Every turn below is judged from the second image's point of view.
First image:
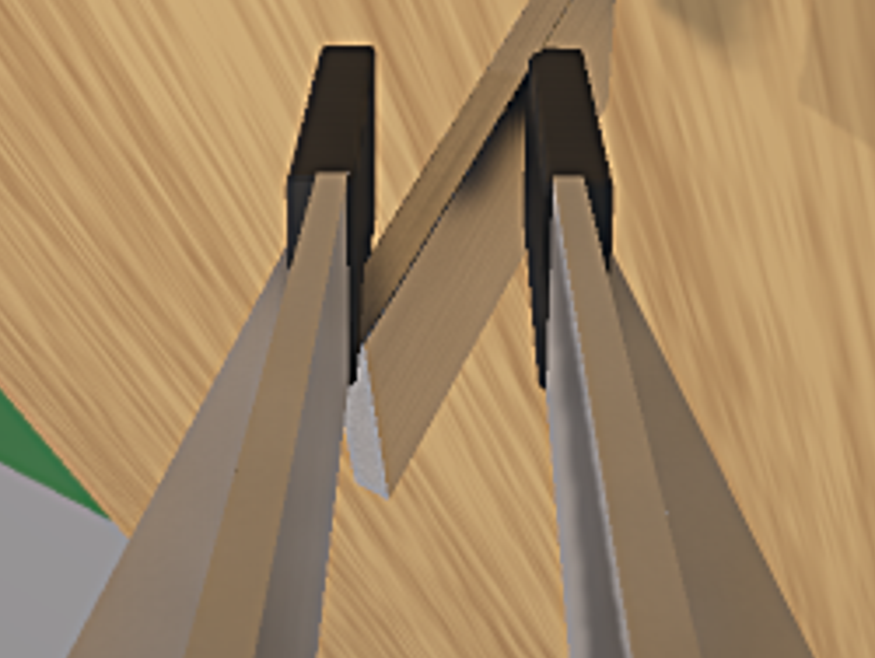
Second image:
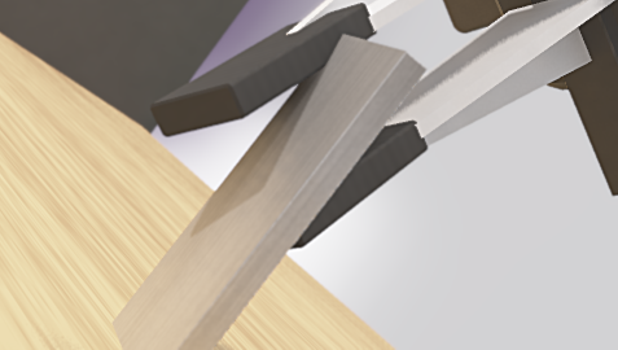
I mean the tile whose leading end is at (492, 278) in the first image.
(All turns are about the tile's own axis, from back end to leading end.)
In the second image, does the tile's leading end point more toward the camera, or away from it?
toward
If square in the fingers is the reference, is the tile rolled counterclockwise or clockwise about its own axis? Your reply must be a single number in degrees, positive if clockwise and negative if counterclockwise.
-27
